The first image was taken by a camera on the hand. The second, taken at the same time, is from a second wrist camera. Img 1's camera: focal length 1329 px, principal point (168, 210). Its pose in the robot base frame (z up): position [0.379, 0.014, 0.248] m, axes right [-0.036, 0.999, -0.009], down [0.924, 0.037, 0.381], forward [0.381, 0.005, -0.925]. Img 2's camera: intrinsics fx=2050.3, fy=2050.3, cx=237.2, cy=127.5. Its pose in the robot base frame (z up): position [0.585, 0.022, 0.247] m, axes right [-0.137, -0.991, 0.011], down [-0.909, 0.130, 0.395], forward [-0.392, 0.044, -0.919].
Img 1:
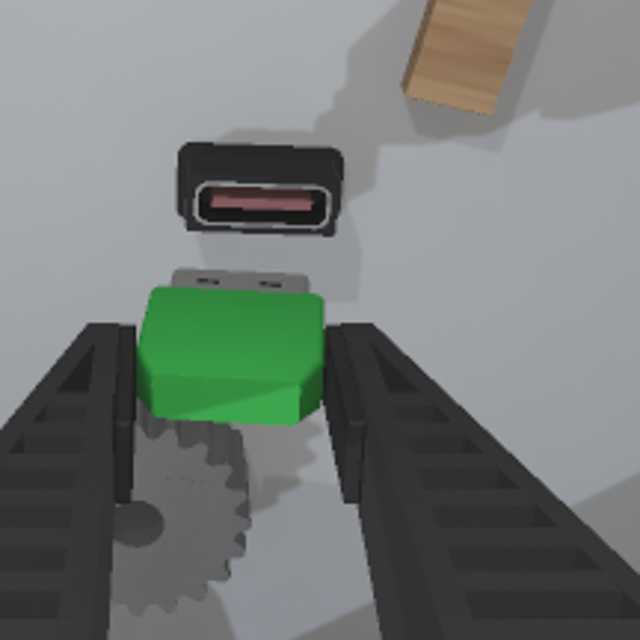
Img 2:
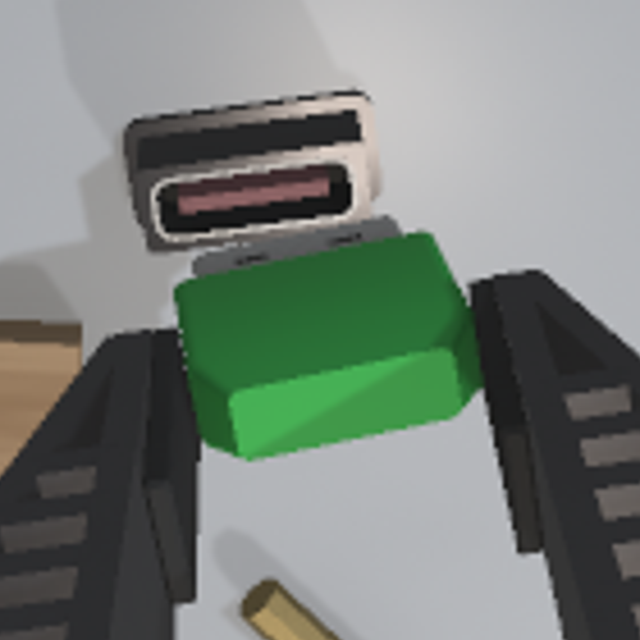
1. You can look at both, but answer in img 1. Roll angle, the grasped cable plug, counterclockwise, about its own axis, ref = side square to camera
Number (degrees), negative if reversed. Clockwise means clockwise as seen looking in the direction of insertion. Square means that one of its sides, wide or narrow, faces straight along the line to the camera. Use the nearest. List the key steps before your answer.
Across its leading end, its midline runs from (172, 284) to (309, 291)
Square to the camera, that would run from (172, 278) to (308, 296)
So it's rolled about 6° counterclockwise
Final answer: 6
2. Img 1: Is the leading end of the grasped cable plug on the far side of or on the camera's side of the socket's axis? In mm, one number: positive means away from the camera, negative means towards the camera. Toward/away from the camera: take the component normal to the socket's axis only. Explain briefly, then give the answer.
Img 1: leading end at (240, 287), socket at (262, 205)
Img 2: leading end at (297, 260), socket at (254, 199)
Let g be the gap along the axis, d the offset away from img 1's camera, and s the offset to the right in img 1
s ≈ -5.7 mm
In img 1 it looks 13.6 mm out along the axis: 0.38 g + 0.92 d + 0.03 s = 13.6
In img 2 it looks 7.1 mm out along the axis: 0.43 g - 0.87 d + 0.24 s = 7.1
Solving: g = 27.2 mm, d = 3.7 mm
Final answer: 3.7
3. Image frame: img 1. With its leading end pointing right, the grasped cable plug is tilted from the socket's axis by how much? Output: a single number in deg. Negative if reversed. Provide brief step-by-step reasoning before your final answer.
Leading end at (240, 287)
30 mm back along its center line: (228, 380)
If it were straight, that would be at (248, 372)
The difference has a component of 21.2 px left
At about 6.52 px/mm, that's 21.2 / 6.52 = 3.3 mm
Its back end leans asin(3.3 / 30) = 6° that way, so its leading end points right
Final answer: 6
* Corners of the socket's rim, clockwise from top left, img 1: (199, 185), (328, 189), (324, 225), (197, 221)
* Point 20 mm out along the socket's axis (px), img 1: (268, 248)
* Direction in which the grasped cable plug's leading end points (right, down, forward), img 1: [0.11, -0.42, 0.90]
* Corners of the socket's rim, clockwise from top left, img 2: (153, 185), (347, 159), (354, 213), (162, 238)
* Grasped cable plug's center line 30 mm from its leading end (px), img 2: (337, 379)
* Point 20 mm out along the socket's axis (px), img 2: (257, 272)
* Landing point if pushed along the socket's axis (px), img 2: (289, 161)
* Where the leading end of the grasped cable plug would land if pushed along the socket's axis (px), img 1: (234, 226)
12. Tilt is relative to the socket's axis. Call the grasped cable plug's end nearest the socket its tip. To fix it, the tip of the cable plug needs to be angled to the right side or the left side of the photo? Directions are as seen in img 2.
It needs to be angled to the right side.
